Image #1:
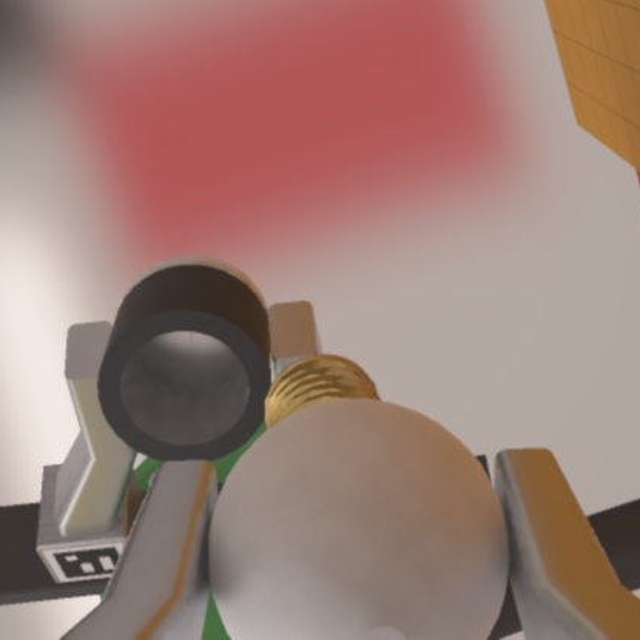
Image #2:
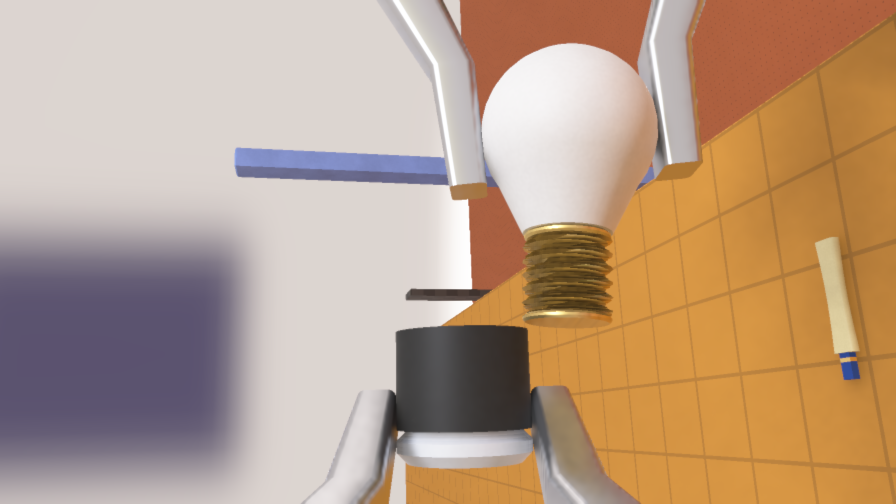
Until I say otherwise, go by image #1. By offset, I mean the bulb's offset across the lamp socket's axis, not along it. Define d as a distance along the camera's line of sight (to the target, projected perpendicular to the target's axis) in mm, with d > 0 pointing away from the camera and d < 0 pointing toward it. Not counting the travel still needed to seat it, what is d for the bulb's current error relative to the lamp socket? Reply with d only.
2
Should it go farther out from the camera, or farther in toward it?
Farther in toward the camera, 2 mm.
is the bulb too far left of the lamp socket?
no
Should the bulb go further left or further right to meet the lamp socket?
left
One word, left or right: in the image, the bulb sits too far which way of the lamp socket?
right
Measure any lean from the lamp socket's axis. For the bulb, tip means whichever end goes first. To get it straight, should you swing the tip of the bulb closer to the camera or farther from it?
closer
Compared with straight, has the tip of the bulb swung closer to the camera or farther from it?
farther
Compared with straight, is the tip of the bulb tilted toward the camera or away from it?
The tip is tilted 2.4° away from the camera.
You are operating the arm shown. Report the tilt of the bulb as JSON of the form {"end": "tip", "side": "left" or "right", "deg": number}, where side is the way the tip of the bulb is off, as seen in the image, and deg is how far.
{"end": "tip", "side": "left", "deg": 3.5}
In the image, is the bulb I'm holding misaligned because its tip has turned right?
No
